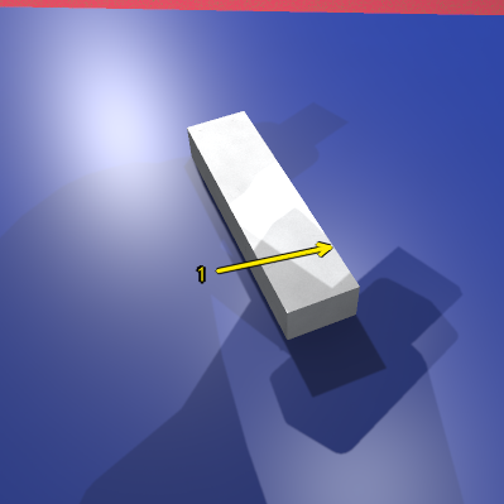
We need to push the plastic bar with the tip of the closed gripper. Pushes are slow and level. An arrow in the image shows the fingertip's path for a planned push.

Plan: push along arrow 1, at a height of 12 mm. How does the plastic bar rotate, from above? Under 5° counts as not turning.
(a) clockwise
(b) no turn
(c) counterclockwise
c
